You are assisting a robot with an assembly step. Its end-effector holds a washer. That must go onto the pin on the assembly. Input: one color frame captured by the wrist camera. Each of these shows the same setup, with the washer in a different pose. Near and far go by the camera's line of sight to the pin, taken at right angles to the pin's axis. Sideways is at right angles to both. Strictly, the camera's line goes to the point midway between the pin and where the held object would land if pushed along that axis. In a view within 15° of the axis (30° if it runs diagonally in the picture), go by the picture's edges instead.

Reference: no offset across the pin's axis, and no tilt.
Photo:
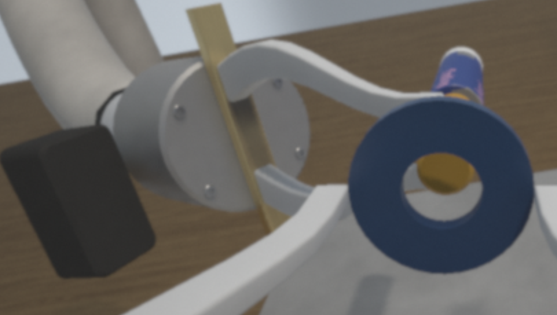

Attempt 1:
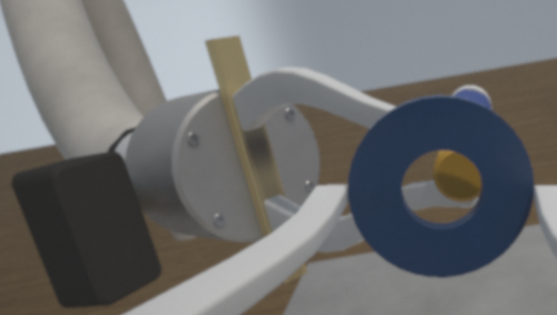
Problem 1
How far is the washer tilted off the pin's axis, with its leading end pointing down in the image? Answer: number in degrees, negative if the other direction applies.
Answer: 1
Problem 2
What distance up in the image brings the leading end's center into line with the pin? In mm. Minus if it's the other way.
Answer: 0.2

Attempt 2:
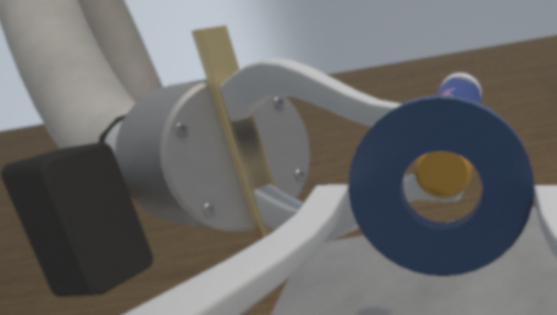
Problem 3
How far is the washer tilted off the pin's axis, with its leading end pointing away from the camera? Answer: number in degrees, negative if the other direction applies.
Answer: 0
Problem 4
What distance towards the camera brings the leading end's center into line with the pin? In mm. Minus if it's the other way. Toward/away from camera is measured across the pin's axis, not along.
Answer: -0.2

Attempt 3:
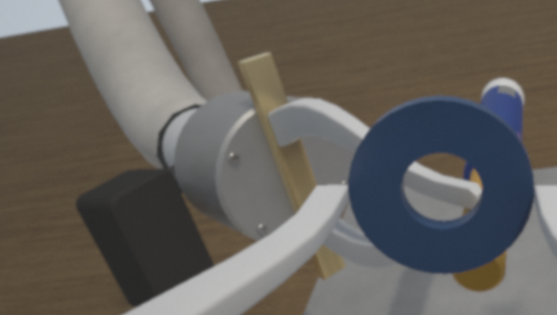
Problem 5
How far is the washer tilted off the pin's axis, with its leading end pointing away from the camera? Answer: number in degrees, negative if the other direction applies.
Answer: 6
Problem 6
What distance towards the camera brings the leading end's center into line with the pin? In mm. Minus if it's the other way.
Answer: -28.2

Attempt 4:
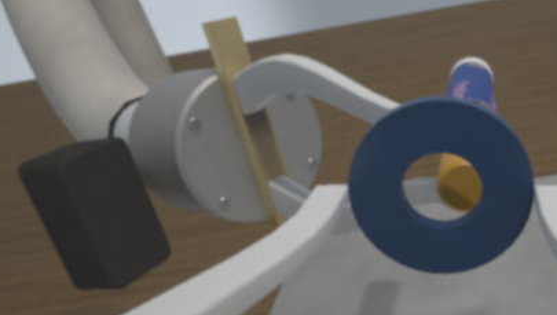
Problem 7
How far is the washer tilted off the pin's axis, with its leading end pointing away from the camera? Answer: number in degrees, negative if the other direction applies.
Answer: 0
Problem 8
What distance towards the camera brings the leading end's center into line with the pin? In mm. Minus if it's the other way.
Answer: -4.6

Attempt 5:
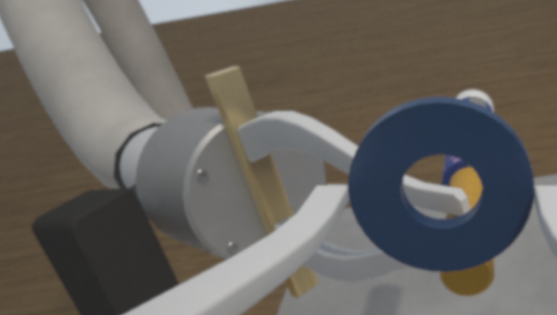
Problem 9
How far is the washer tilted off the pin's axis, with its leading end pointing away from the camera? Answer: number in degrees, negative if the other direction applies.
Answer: 0
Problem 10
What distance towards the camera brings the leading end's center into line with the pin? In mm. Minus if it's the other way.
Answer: -30.6

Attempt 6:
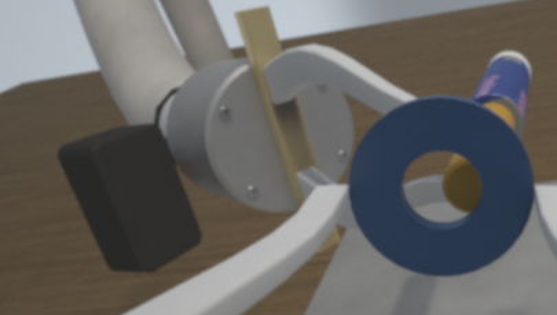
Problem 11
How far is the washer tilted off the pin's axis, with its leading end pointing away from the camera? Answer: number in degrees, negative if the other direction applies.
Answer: 7

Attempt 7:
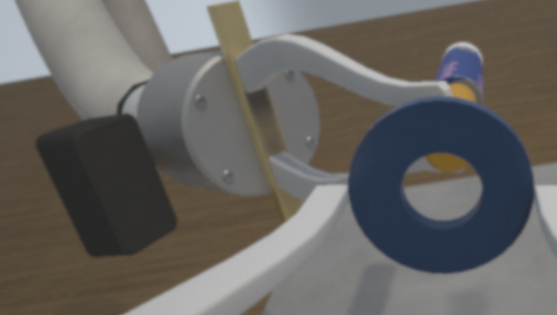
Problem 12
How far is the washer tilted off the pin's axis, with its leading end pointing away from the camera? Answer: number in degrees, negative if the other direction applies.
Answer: 0
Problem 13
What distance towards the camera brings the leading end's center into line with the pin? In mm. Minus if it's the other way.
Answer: -0.2
